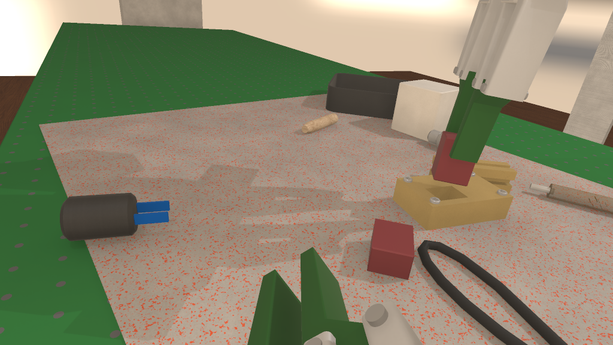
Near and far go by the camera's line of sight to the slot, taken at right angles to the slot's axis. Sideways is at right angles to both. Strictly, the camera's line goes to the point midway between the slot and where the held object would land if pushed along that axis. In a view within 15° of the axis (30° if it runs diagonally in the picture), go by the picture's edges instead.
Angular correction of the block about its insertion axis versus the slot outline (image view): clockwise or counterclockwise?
counterclockwise

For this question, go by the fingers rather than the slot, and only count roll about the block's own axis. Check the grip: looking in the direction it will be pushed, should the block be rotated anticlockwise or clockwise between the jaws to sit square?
It should be rotated anticlockwise between the jaws.

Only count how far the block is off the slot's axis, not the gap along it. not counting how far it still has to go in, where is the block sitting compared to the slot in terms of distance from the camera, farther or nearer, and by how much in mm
farther, 4.1 mm

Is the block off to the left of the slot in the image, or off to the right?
It's off to the left.

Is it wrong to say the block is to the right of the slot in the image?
Yes

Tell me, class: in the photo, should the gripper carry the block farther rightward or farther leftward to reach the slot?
It should carry it farther rightward.
